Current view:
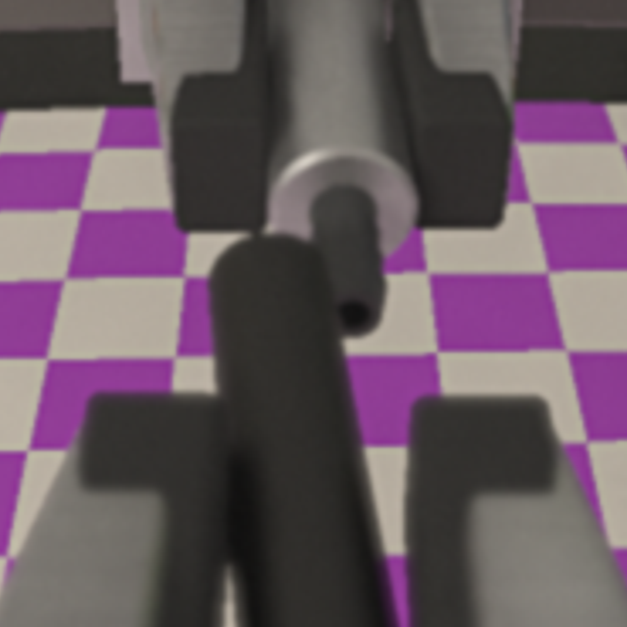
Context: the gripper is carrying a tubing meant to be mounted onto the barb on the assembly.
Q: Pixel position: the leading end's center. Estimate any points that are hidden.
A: (268, 279)
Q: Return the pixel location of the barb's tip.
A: (352, 315)
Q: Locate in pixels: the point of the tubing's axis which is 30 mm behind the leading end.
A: (308, 570)
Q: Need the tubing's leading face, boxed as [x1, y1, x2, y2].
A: [207, 229, 329, 327]
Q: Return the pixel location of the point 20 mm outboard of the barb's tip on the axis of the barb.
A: (368, 492)
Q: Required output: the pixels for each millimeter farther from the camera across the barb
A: 9.6
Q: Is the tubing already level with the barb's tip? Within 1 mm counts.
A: Yes
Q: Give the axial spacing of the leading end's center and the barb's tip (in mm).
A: 0 mm
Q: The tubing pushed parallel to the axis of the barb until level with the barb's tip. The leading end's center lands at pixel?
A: (268, 276)
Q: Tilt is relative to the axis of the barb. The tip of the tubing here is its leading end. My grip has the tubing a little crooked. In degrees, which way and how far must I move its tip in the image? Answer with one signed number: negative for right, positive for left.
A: -4°
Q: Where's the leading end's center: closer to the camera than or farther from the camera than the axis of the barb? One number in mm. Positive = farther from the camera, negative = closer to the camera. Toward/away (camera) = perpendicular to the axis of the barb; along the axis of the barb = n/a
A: -4
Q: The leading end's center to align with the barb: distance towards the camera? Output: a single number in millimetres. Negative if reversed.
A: -4
